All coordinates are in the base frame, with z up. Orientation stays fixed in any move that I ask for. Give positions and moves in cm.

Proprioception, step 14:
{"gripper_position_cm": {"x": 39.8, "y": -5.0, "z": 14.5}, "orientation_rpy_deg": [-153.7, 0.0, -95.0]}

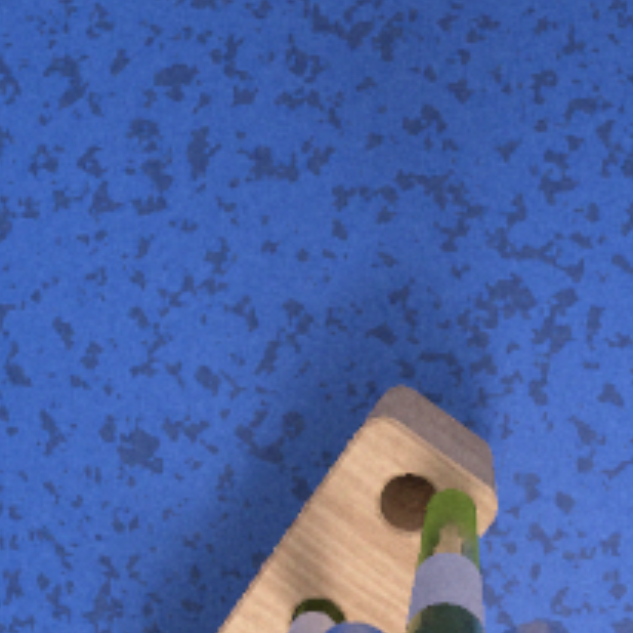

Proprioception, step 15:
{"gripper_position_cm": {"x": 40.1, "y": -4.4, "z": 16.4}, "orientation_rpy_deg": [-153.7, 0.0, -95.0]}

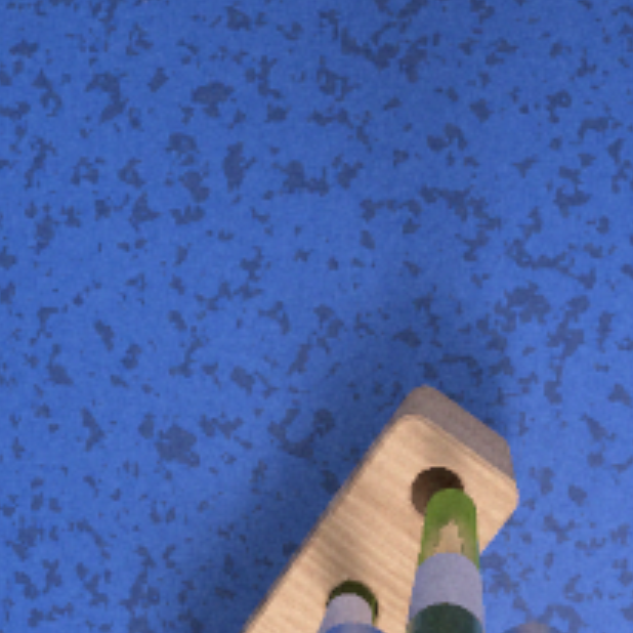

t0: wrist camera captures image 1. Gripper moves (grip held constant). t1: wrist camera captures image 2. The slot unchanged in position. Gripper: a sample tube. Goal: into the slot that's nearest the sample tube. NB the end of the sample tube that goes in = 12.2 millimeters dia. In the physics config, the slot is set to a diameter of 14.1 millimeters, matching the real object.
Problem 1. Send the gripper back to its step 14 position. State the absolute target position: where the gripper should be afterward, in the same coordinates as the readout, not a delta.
{"x": 39.8, "y": -5.0, "z": 14.5}

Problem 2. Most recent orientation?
[-153.7, 0.0, -95.0]

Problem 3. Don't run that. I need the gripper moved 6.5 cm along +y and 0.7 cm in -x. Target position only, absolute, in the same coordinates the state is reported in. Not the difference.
{"x": 39.4, "y": 2.1, "z": 16.4}
